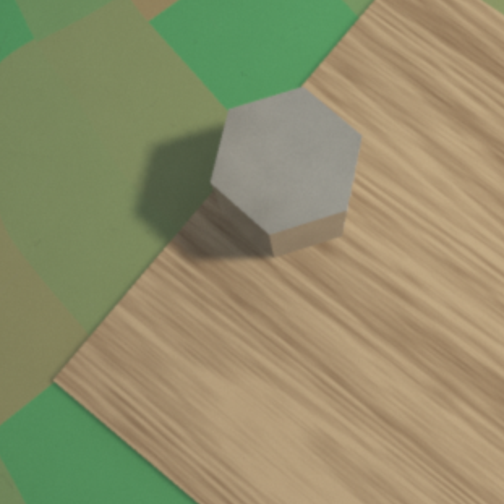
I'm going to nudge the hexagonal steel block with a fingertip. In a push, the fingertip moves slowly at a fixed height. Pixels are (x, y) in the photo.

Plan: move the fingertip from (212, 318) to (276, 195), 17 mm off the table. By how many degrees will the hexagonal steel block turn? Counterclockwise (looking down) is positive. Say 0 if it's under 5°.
0
